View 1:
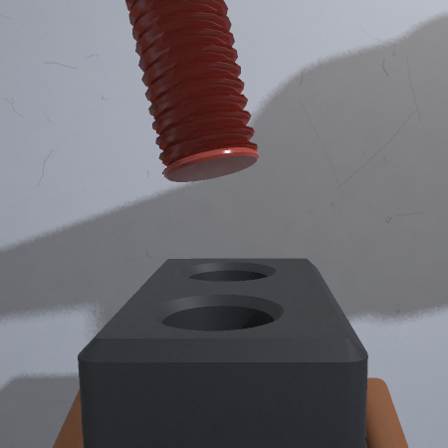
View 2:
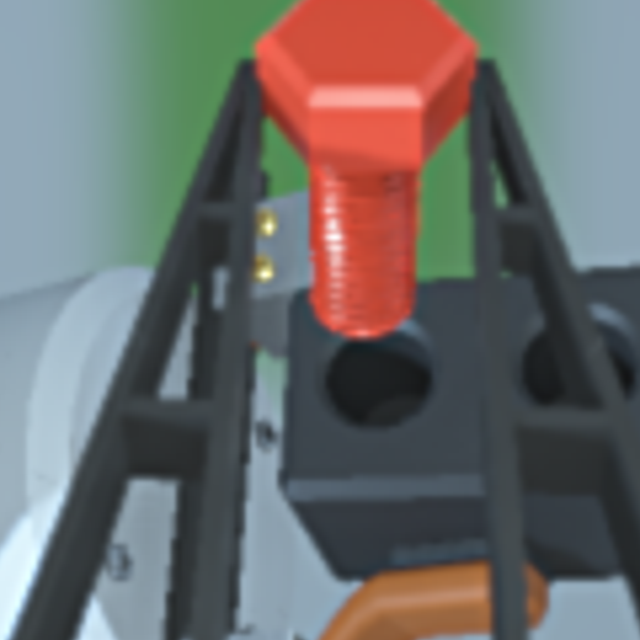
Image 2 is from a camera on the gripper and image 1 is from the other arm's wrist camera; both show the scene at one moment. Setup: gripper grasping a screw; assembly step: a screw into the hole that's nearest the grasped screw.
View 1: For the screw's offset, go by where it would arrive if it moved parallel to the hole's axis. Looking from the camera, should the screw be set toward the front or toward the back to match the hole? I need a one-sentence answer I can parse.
It should be set toward the front.

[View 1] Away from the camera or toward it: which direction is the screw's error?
Away from the camera.

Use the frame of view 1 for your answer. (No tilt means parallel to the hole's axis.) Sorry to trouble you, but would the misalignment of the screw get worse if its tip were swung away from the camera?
No

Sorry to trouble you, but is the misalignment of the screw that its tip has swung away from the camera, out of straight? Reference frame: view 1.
No

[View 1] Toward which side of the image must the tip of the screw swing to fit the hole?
Left

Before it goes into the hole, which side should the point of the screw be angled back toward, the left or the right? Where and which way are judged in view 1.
It should be angled back toward the left.
